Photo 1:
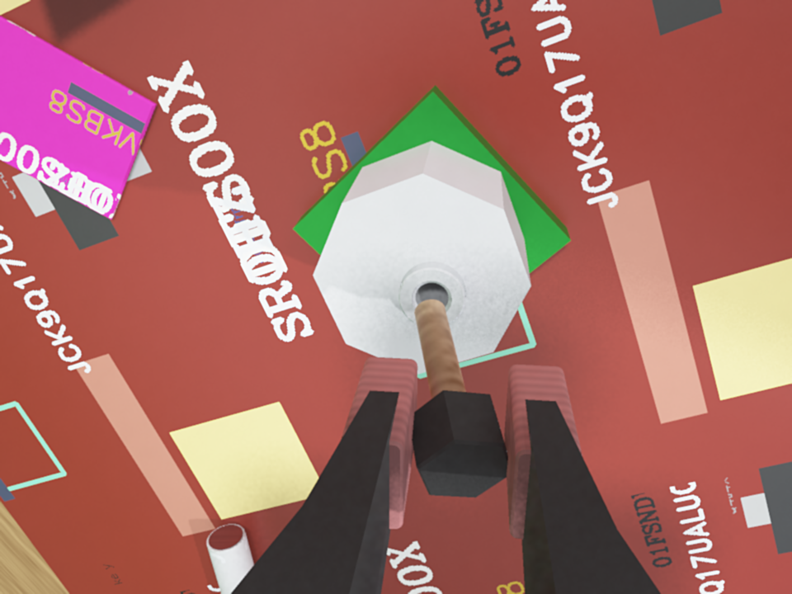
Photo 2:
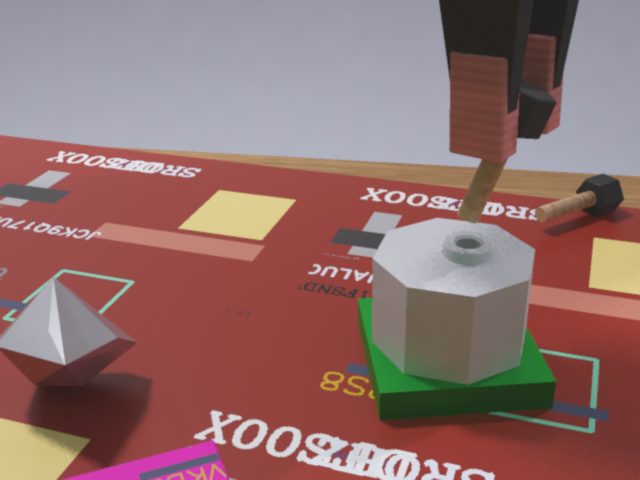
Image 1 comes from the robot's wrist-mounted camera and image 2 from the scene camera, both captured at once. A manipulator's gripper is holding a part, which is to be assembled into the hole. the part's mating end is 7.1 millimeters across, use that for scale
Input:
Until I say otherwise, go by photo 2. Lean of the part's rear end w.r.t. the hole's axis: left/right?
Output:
right
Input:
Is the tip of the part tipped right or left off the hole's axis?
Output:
left
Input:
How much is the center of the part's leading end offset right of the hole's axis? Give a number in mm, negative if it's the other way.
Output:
-0.8
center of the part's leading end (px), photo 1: (429, 311)
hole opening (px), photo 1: (431, 299)
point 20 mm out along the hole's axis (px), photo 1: (425, 339)
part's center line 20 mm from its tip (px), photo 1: (444, 375)
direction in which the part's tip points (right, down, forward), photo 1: [-0.11, -0.65, 0.75]
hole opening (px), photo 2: (468, 241)
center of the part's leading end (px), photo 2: (467, 217)
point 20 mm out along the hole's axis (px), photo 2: (472, 184)
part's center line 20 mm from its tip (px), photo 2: (493, 161)
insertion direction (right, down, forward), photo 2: [0.02, 0.88, 0.47]
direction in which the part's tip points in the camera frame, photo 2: [-0.32, 0.84, 0.44]
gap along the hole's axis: 8.4 mm
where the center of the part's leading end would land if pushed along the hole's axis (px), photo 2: (465, 240)
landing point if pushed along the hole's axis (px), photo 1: (432, 295)
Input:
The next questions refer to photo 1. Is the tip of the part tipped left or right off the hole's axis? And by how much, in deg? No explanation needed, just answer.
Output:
14° left
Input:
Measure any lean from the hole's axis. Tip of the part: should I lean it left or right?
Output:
Right.
